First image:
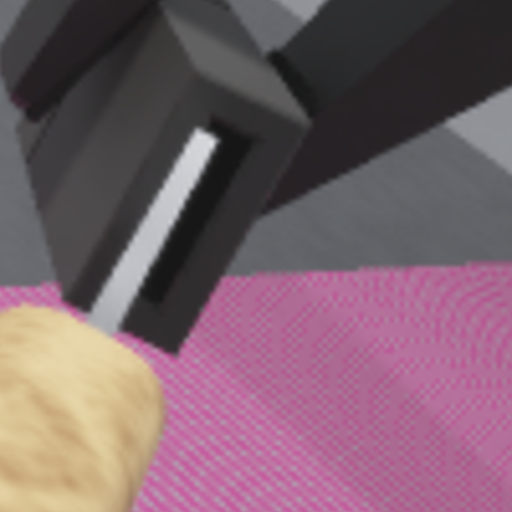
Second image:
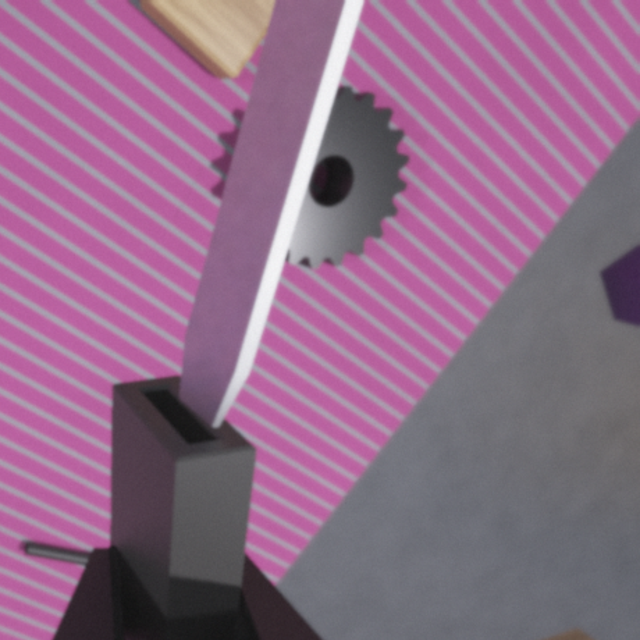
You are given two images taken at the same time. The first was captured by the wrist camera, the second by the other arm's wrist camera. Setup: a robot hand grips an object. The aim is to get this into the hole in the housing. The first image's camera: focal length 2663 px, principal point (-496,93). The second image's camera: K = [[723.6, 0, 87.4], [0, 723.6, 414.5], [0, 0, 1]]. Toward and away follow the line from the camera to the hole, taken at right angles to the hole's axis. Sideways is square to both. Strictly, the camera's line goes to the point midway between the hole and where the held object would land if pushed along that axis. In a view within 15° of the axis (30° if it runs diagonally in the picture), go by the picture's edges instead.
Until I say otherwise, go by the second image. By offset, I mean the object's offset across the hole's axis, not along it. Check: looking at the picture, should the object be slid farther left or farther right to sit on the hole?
Farther left
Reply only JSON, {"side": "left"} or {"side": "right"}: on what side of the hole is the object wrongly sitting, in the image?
{"side": "right"}
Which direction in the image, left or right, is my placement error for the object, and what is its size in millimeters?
Right, 2.5 mm
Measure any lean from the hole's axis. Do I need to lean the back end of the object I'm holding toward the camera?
Yes.
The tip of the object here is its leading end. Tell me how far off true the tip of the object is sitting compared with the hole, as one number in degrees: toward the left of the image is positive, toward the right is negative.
11.3°
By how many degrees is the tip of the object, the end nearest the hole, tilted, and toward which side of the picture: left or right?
11.3° to the left
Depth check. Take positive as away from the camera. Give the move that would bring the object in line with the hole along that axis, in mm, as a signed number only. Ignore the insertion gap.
+0.8
